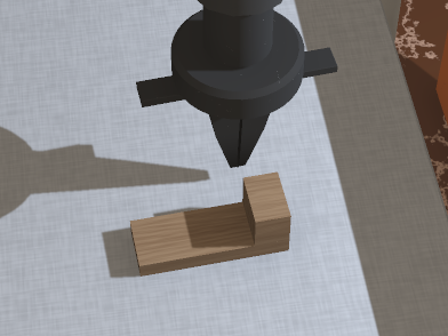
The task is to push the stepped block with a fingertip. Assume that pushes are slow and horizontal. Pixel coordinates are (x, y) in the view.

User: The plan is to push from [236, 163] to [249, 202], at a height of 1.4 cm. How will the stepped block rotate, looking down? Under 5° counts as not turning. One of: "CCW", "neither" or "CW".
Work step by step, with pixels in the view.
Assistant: In the view, it goes mostly down.
The center of mass is at [228, 226].
The push's line passes right of the center of mass.
Pushing down, right of the center of mass, turns it clockwise.
Answer: CW
